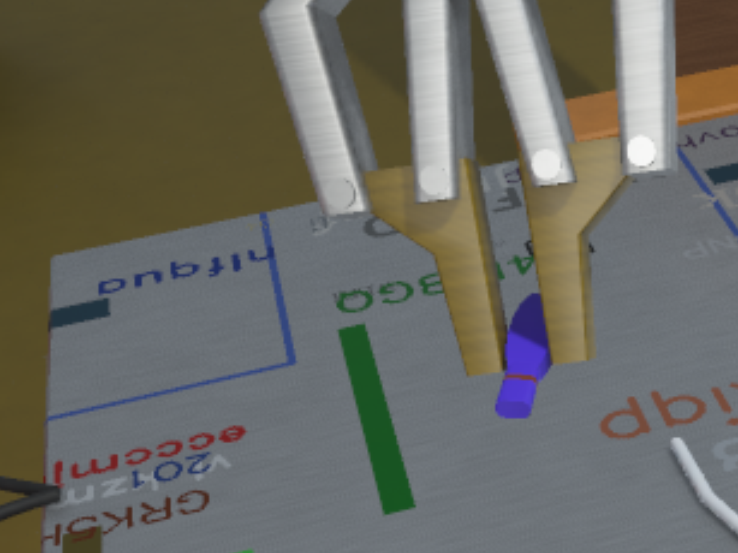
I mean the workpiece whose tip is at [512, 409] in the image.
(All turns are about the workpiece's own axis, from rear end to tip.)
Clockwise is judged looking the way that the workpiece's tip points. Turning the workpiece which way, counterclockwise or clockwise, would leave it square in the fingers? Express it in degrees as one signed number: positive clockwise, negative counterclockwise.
12
